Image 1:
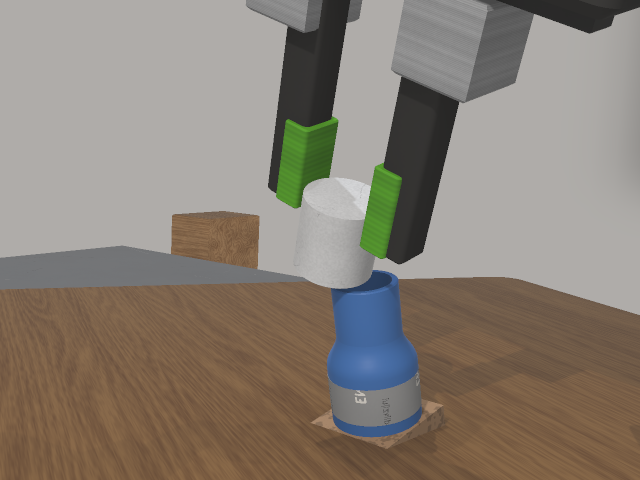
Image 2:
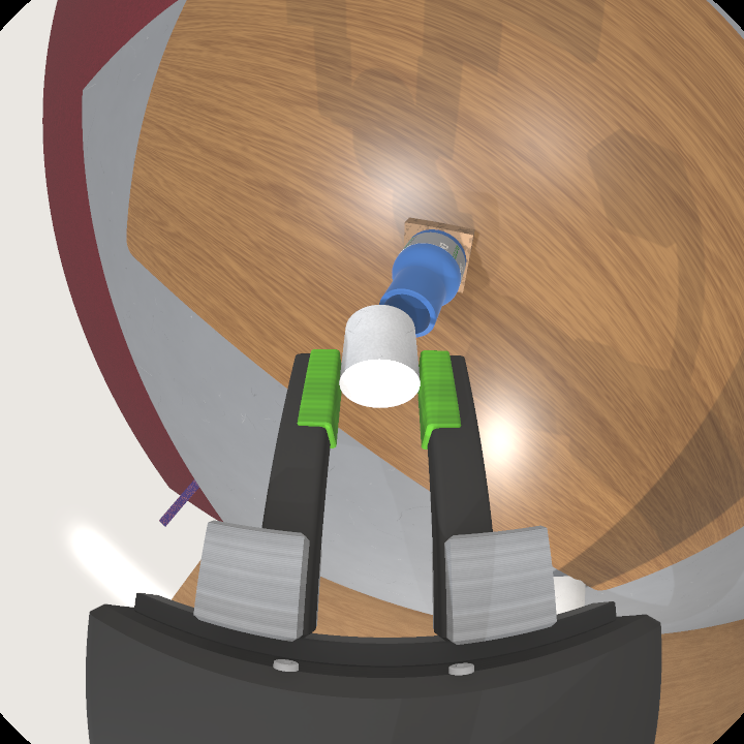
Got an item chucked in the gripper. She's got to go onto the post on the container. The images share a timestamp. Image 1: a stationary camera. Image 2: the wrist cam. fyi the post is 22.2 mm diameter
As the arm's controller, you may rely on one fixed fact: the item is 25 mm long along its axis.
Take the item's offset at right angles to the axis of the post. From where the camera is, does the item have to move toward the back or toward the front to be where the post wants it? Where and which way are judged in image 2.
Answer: front
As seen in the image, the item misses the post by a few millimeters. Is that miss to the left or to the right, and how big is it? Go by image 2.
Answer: To the left, 6 mm
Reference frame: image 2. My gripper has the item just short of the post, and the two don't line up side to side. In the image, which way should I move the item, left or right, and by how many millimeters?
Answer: Right, 6 mm
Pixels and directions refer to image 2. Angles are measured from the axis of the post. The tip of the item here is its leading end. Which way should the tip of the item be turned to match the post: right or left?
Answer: Right
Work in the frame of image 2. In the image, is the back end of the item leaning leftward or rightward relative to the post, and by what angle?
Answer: Rightward, 20°
